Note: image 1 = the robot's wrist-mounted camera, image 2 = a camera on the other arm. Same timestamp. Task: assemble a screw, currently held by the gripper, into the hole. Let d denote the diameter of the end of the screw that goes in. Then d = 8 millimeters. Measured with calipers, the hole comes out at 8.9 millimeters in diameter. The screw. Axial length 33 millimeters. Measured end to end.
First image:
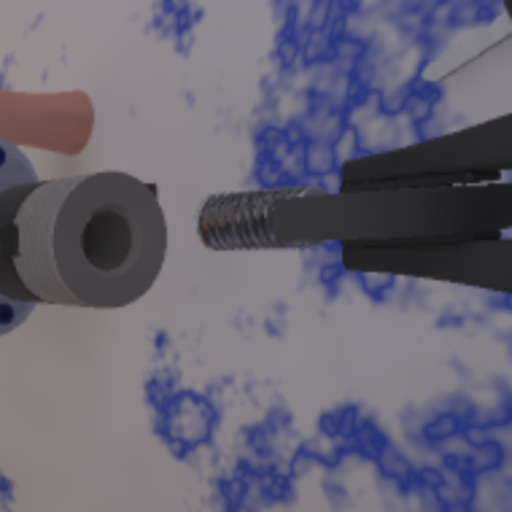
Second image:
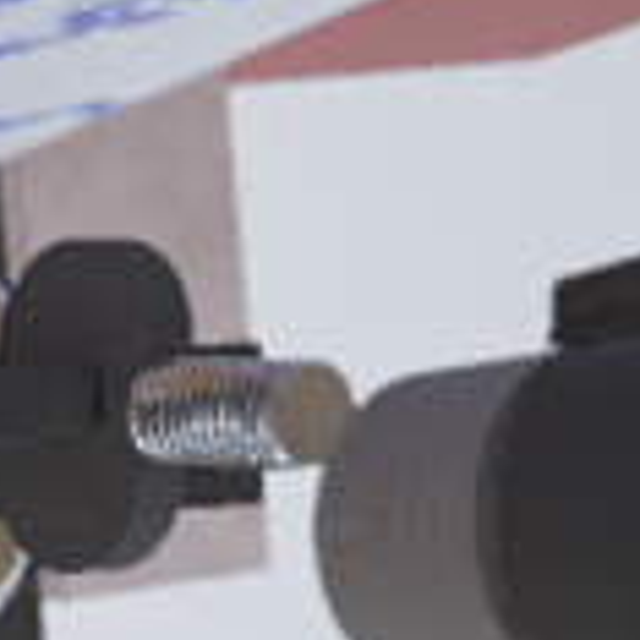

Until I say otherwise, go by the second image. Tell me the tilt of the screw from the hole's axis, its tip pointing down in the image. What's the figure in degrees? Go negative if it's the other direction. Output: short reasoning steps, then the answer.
Tip at (314, 416)
20 mm back along its center line: (120, 408)
If it were straight, that would be at (120, 445)
The difference has a component of 35.9 px up in the image
At about 12.51 px/mm, that's 35.9 / 12.51 = 2.9 mm
Its tail end leans asin(2.9 / 20) = 8° that way, so its tip points down in the image
So: 8
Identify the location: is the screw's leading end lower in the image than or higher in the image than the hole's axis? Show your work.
Tip at (314, 416), hole at (435, 530)
Gap along the axis ≈ 11.1 mm
Pushed straight in, it lands at (451, 395)
Its miss has a component of 132.6 px up in the image
Scale that way ≈ 15.78 px/mm
Offset = 132.6 / 15.78 = 8.4 mm
So: higher
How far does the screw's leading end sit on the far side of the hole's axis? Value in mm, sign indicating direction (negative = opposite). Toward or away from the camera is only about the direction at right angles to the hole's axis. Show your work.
The second image: tip at (314, 416), hole at (435, 530)
The first image: tip at (213, 222), hole at (111, 240)
Let g be the gap along the axis, d the offset away from the second image's camera, and s the offset downward in the second image
s ≈ -8.4 mm
In the second image it looks 7.1 mm out along the axis: 0.75 g - 0.66 d - 0.03 s = 7.1
In the first image it looks -2.1 mm across the axis (down is positive): -1.0 d - 0.01 s = -2.1
Solving: g = 11.1 mm, d = 2.2 mm
So: 2.2
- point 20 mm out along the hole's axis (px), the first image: (213, 237)
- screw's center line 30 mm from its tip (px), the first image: (452, 209)
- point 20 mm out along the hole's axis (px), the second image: (207, 545)
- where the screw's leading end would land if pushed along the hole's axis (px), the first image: (158, 225)
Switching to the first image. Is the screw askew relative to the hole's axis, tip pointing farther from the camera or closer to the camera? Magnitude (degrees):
closer, 8 degrees
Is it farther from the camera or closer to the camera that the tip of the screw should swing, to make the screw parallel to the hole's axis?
farther
